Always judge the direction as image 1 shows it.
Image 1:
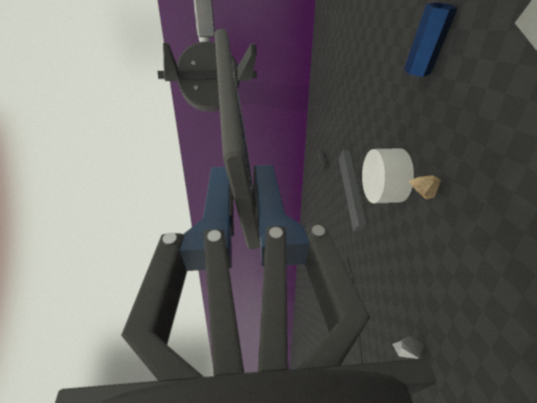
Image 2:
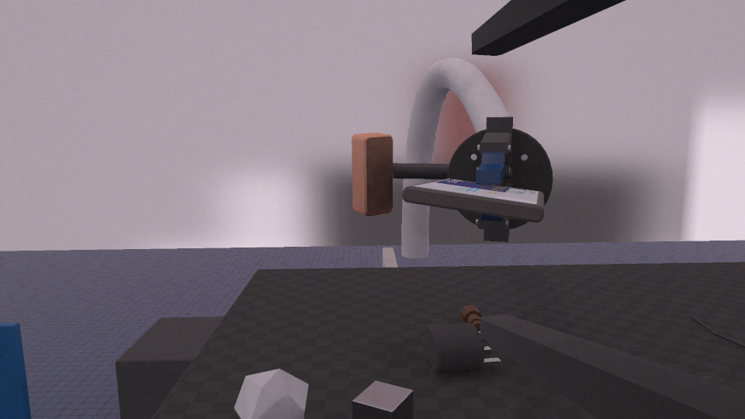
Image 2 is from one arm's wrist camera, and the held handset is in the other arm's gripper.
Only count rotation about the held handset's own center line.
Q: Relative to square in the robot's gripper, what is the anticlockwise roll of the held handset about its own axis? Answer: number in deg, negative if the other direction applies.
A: 7
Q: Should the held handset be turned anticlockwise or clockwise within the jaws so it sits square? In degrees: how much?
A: clockwise, 7°
